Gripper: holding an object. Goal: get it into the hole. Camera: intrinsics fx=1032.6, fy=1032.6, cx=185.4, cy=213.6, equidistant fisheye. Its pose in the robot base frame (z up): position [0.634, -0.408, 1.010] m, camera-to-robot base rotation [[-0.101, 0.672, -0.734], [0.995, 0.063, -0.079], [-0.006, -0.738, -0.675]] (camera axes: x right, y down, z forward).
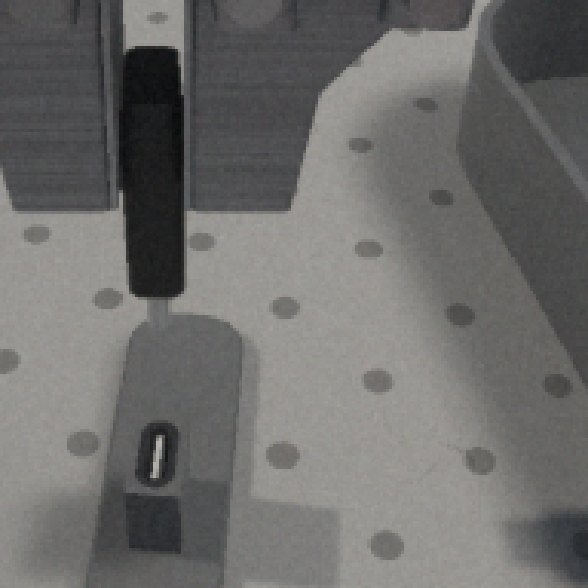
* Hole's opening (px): (157, 453)
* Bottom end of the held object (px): (159, 306)
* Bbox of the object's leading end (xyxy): [147, 281, 169, 331]
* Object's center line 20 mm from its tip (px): (154, 173)
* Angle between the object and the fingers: 2 degrees
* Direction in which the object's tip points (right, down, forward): [0.01, 0.75, 0.66]
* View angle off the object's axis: 44 degrees
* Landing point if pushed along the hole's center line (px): (163, 422)
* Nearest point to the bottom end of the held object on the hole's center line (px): (151, 338)
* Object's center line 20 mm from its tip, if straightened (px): (154, 176)
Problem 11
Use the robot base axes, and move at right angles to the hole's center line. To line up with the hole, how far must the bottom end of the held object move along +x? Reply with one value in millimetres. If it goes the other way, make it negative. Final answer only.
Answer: +5.1
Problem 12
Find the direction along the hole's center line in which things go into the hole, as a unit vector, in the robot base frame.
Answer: [0.00, 0.00, -1.00]
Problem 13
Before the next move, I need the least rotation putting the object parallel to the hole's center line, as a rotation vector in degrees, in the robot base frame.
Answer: [0, 1, 0]
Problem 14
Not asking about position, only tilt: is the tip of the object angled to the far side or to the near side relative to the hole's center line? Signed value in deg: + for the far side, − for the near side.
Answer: -1
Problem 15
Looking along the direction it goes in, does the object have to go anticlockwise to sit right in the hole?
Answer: No
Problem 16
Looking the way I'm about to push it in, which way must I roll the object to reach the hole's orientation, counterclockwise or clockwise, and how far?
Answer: Clockwise, 6°.
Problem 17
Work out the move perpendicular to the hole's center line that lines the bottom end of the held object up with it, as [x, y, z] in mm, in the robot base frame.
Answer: [5.1, -0.2, 0.0]
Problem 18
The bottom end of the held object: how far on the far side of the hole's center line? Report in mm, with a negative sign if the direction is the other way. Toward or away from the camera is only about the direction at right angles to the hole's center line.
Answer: +5.0
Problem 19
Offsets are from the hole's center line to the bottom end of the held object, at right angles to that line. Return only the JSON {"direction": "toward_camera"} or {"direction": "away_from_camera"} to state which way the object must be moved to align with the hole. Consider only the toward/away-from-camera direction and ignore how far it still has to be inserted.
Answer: {"direction": "toward_camera"}
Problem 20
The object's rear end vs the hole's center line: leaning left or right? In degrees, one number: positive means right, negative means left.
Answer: 0
